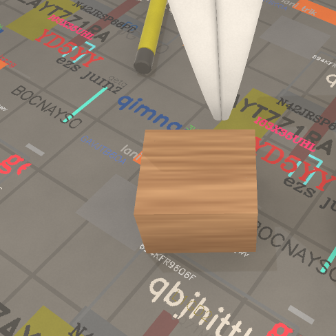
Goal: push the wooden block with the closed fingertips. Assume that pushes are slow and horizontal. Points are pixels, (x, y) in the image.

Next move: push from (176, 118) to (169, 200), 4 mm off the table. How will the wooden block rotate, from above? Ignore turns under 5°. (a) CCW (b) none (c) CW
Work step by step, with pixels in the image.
In the image, it goes mostly down.
The center of mass is at (200, 191). Projected to the push's height, it's at (202, 206).
The push's line passes left of the center of mass.
Pushing down, left of the center of mass, turns it counterclockwise.
Answer: a
